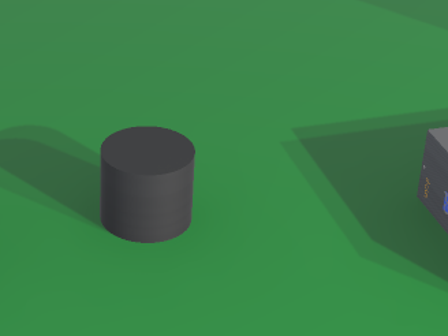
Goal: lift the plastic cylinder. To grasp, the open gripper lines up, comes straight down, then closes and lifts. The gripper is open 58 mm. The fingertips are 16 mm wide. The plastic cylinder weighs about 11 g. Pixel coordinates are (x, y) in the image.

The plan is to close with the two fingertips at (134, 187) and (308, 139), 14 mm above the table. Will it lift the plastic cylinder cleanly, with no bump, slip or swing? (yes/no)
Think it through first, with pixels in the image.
Way in: a finger hits the plastic cylinder at (147, 177).
Answer: no
